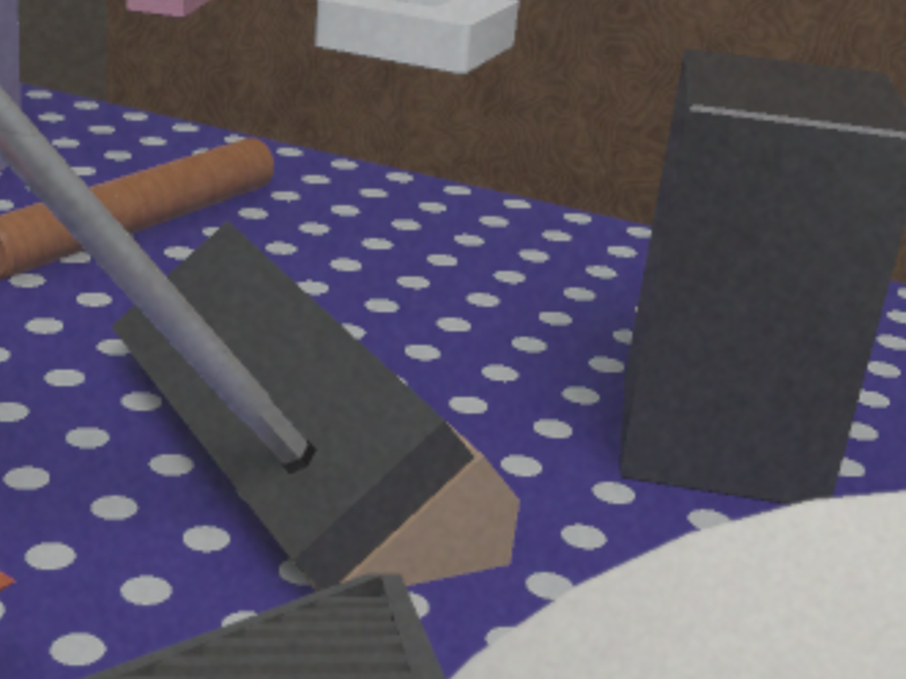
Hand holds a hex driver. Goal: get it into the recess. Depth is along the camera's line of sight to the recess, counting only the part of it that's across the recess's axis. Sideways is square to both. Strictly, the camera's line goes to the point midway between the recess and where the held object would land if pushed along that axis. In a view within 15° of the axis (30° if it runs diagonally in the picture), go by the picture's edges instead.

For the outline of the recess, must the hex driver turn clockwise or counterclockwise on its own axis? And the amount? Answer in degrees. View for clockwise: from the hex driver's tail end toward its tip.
Hard to tell from this view: somewhere between 9° clockwise and 20° counterclockwise. I'd look again from closer, or from another side.
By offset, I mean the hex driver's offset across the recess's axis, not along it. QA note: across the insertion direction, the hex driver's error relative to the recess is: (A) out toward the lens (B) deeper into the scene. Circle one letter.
B
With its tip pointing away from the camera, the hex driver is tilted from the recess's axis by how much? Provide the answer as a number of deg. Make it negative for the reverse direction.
6
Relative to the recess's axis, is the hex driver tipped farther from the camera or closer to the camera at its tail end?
closer
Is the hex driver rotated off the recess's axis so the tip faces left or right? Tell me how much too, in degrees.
left, 1°
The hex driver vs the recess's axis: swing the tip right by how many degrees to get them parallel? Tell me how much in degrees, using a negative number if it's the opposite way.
1
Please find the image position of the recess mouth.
[298, 457]
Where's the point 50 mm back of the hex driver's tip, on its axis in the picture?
[58, 187]
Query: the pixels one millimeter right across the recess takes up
7.9
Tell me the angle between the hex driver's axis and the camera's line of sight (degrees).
47°
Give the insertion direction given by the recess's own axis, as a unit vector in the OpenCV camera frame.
[0.51, 0.59, 0.63]
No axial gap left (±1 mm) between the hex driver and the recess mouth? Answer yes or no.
yes
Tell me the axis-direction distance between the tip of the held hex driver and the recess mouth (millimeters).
0.3 mm
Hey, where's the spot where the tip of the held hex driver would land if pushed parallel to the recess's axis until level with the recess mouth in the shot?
[294, 451]
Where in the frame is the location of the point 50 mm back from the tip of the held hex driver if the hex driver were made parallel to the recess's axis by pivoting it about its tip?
[35, 179]
